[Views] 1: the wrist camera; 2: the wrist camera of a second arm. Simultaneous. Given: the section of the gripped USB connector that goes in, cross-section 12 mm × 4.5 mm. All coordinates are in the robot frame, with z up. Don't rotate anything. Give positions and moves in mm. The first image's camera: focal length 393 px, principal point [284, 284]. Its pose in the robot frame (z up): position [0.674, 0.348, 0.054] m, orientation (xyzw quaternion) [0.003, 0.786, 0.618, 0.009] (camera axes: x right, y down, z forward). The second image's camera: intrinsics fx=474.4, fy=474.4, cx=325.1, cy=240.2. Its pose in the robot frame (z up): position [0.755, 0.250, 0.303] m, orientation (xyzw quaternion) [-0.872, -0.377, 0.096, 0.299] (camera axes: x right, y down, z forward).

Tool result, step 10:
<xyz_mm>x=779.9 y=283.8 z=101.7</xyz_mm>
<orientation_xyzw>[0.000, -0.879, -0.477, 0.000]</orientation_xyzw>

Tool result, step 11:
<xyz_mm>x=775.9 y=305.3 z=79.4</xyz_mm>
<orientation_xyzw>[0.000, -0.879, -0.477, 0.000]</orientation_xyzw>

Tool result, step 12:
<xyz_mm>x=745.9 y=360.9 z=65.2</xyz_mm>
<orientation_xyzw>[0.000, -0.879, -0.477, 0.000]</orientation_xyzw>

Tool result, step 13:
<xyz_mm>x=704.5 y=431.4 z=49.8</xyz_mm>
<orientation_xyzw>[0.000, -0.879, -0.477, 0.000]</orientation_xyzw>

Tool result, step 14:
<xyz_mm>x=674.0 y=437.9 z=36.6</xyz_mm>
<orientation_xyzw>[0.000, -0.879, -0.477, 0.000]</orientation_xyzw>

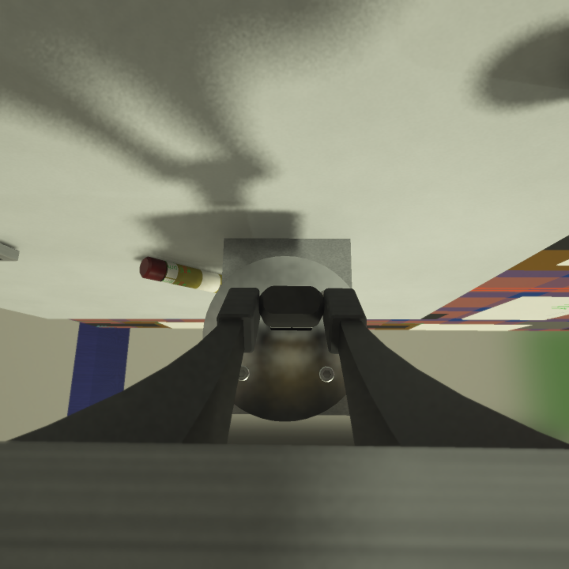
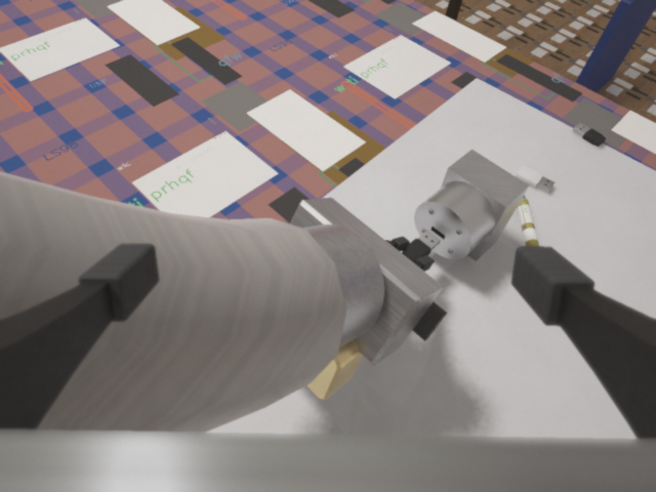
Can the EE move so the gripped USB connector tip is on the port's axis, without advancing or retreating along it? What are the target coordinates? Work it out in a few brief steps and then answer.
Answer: Now at x=674.0 y=437.9 z=36.6
Move by x=0.1 y=0.0 z=0.0
x: 674.0 + 0.1 = 674.1
y: 437.9 + 0.0 = 437.9
z: 36.6 + 0.0 = 36.6
Answer: x=674.1 y=437.9 z=36.6
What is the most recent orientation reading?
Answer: [0.000, -0.879, -0.477, 0.000]
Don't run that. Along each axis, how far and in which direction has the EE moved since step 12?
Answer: x=-71.9 y=77.0 z=-28.6
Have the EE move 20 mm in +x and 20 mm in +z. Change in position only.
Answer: x=20.0 y=0.0 z=20.0
